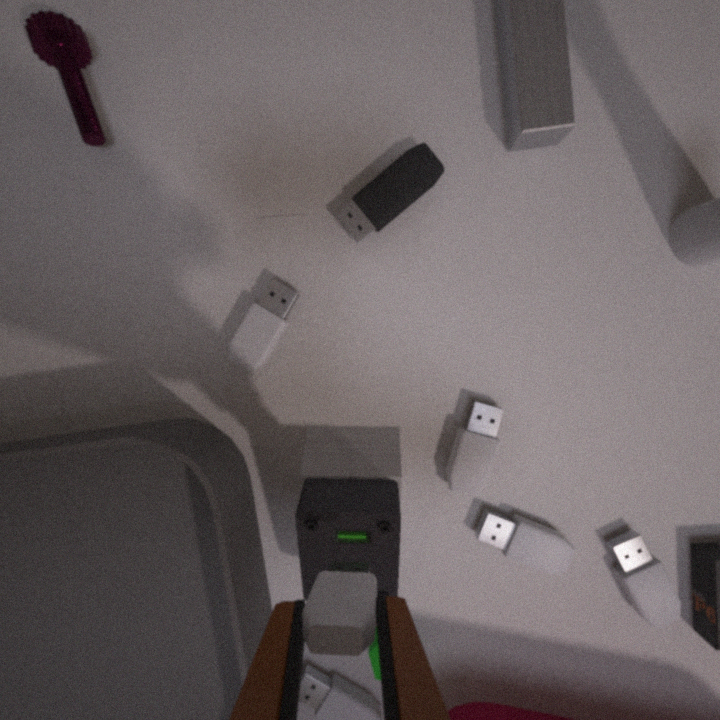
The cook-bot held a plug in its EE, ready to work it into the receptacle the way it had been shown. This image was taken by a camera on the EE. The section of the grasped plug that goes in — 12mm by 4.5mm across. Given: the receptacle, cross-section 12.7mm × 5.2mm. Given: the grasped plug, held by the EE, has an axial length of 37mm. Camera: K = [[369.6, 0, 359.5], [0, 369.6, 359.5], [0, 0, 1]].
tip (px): [350, 569]
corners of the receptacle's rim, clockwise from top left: [333, 530], [370, 531], [370, 542], [333, 541]
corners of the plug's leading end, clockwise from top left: [330, 560], [370, 562], [370, 578], [330, 576]
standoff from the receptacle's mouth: 16 mm
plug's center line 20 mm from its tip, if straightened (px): [345, 641]
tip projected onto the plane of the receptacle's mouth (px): [353, 527]
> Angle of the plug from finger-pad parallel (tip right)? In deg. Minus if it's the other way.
+5
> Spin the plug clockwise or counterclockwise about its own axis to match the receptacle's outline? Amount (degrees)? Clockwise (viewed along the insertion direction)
0°
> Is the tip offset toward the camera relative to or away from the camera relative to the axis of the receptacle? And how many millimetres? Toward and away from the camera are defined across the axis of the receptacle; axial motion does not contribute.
4 mm toward
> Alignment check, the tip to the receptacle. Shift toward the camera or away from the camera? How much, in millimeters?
4 mm away
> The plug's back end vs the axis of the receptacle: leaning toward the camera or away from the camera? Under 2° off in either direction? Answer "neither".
toward
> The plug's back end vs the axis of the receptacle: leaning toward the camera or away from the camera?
toward
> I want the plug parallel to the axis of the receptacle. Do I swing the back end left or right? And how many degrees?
3° right
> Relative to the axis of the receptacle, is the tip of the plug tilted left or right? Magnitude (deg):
3° right
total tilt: 32°
